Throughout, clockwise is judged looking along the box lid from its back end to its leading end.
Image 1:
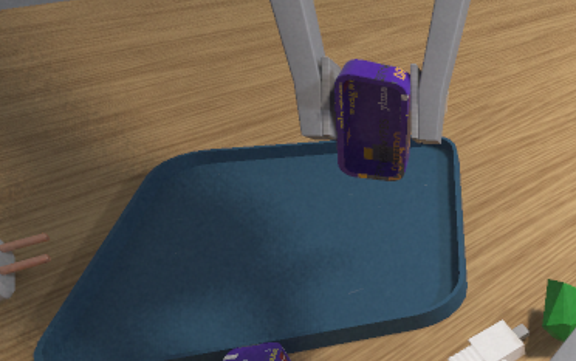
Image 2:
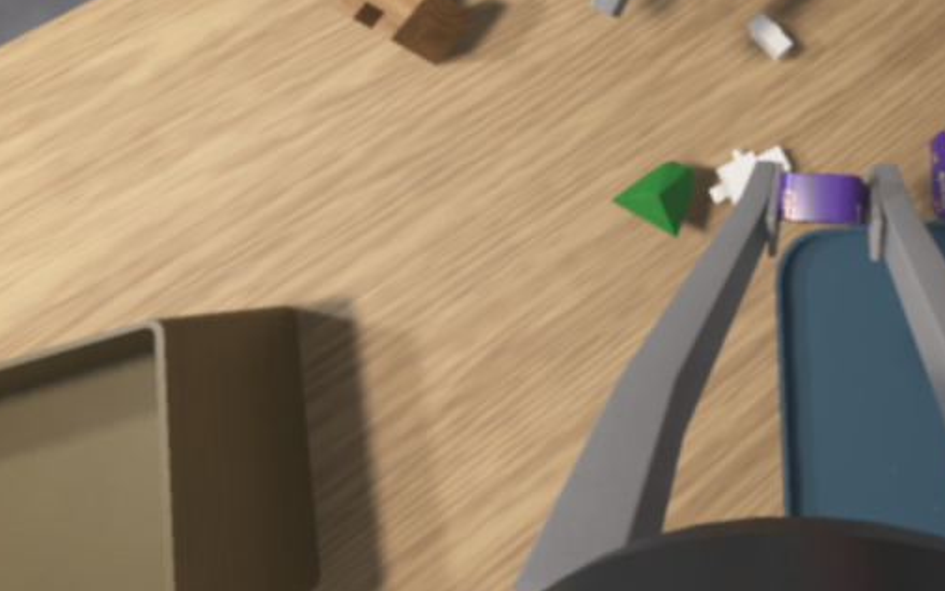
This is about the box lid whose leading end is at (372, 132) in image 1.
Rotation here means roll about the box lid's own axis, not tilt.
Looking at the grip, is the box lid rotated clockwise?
No
